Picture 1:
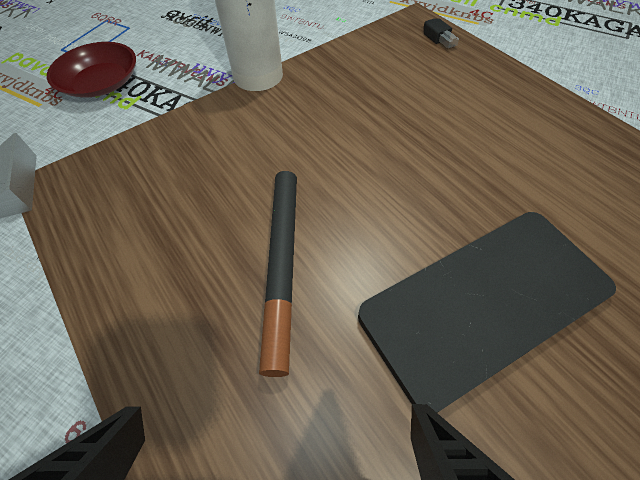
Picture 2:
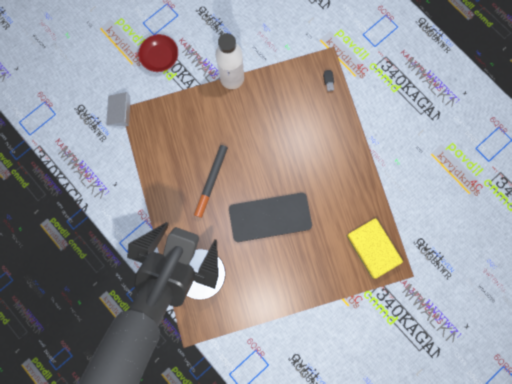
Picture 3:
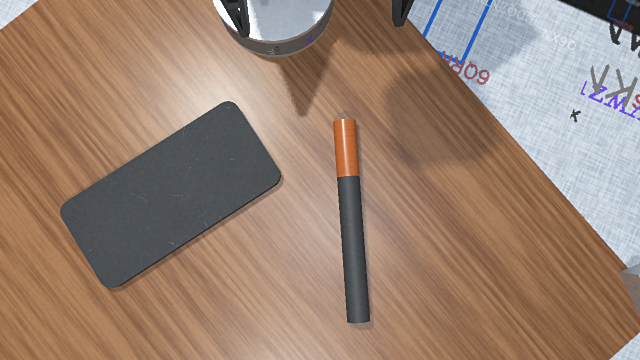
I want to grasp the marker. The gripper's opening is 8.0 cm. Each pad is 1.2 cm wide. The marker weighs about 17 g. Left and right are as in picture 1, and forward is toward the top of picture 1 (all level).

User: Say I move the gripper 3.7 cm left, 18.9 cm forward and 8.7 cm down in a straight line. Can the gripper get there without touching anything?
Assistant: Yes
